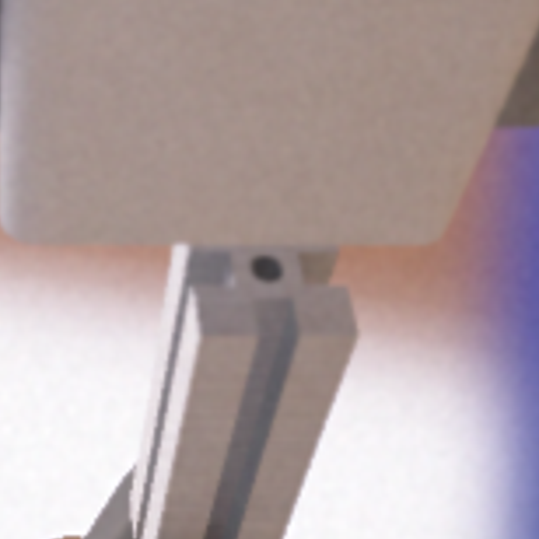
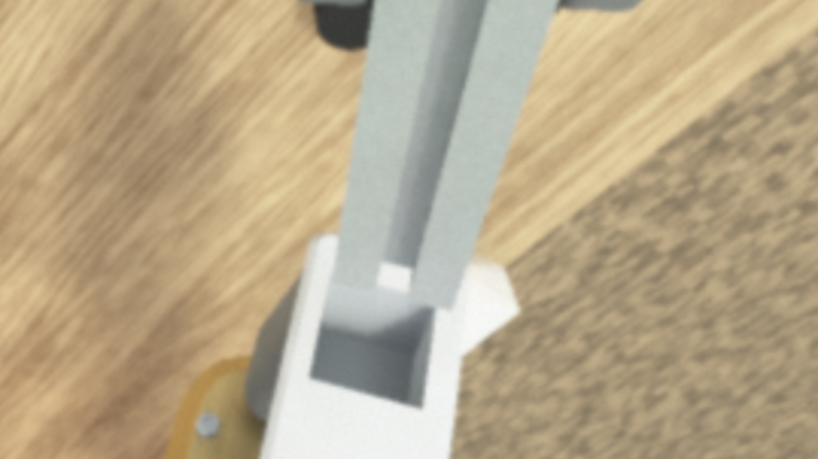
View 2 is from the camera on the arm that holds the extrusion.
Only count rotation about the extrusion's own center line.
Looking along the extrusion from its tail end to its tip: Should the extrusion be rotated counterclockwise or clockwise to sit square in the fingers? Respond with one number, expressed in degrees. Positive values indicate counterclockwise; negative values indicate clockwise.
13

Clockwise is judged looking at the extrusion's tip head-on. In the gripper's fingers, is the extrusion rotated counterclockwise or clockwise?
Counterclockwise

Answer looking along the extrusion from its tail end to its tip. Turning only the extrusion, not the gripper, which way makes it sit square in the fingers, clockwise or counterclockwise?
Counterclockwise
